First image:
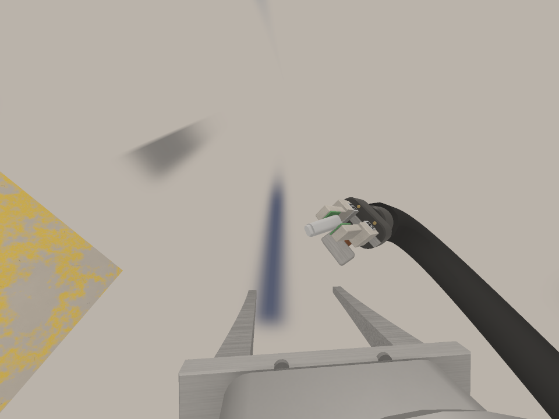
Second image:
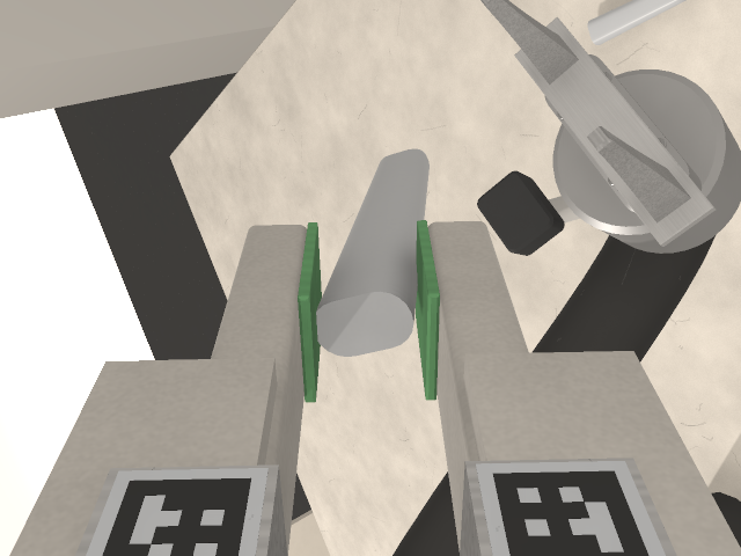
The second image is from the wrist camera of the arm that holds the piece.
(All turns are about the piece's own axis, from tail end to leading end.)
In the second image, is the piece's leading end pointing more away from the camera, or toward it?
Away

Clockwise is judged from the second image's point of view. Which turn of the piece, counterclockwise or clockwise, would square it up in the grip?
Clockwise

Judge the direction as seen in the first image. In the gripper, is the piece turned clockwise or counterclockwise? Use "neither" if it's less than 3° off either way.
Clockwise

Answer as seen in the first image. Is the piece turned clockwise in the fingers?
Yes

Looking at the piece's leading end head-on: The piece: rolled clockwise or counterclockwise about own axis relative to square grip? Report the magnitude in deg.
18.8° clockwise
